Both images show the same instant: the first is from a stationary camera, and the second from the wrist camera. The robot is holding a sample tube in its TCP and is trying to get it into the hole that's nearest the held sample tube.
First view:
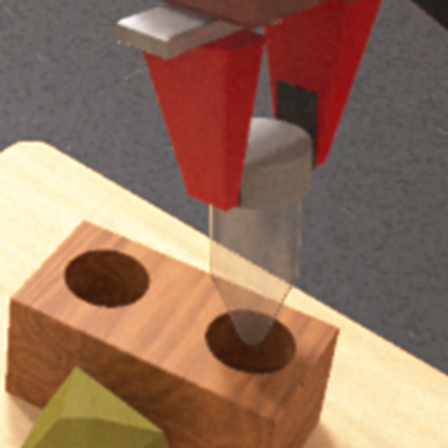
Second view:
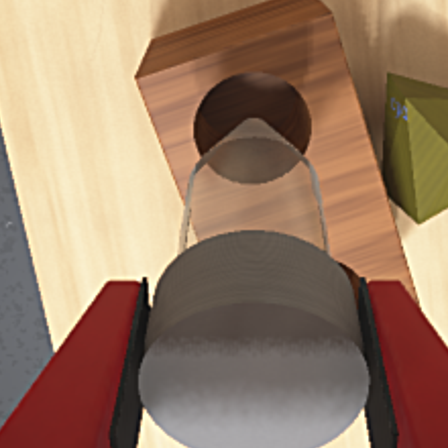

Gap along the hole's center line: 1.8 mm
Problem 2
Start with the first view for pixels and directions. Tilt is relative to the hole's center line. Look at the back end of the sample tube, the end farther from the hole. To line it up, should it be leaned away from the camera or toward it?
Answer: Toward it
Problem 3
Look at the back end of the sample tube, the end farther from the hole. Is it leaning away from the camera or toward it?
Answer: Away
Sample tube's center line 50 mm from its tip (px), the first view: (254, 198)
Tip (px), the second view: (253, 130)
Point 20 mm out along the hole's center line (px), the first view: (258, 294)
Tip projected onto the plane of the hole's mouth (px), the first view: (251, 342)
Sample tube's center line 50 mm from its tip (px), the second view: (253, 287)
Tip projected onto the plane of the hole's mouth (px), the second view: (253, 127)
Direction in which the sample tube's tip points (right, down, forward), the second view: [0.00, -0.42, 0.91]
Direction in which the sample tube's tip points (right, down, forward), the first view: [0.05, 0.92, 0.39]
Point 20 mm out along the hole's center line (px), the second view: (258, 162)
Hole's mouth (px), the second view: (252, 129)
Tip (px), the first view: (251, 338)
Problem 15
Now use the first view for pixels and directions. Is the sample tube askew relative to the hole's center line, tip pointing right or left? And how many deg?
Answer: Right, 7°
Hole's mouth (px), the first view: (250, 341)
